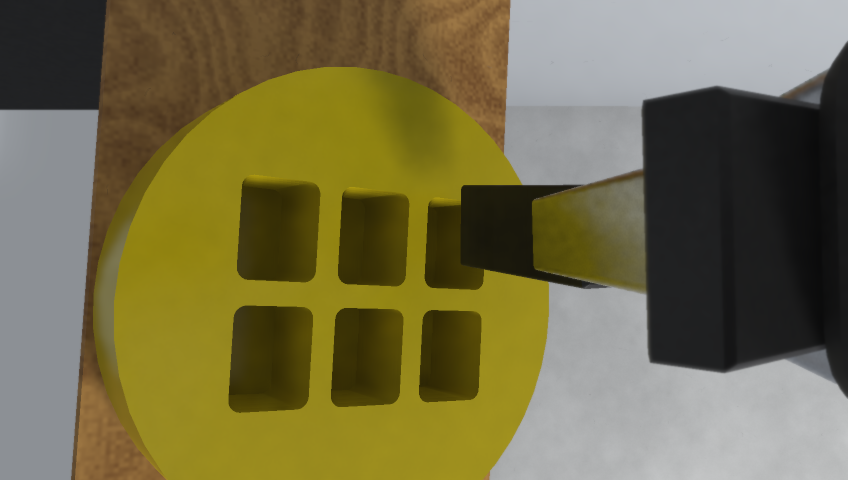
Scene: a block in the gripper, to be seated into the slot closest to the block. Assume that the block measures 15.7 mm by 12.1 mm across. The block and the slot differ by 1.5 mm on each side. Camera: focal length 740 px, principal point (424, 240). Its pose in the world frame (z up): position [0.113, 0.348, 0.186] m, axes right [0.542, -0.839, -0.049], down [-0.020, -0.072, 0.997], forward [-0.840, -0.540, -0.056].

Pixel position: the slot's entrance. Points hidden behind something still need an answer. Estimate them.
(456, 244)
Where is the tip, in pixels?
(485, 224)
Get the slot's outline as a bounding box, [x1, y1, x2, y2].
[424, 196, 487, 290]
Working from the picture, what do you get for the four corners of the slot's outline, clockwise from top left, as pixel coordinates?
(428, 196), (487, 203), (483, 290), (424, 287)
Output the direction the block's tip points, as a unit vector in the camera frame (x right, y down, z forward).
[-0.45, -0.06, 0.89]
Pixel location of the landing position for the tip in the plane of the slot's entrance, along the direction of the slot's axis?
(458, 226)
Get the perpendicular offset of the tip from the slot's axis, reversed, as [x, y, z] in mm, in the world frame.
[0.0, 0.3, 3.8]
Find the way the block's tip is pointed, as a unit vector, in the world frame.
[-0.99, -0.10, -0.09]
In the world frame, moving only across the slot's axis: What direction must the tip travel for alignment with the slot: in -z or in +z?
+z
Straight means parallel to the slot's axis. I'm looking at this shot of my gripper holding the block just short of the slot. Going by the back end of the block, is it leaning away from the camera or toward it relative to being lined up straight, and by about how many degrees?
Toward the camera, 6.3°
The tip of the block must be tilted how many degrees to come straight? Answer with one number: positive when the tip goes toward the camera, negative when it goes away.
+6.3°
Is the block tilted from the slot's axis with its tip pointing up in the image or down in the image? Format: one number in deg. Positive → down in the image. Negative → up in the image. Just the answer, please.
-4.6
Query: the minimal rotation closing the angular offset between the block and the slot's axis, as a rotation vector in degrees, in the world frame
[0, 5, -6]
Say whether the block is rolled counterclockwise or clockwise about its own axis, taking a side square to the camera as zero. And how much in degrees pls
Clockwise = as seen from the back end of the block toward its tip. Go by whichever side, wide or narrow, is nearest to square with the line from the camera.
Counterclockwise, 5.1 degrees
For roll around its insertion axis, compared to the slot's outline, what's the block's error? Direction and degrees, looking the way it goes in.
Counterclockwise 5.5°
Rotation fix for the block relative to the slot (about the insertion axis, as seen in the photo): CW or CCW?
CW
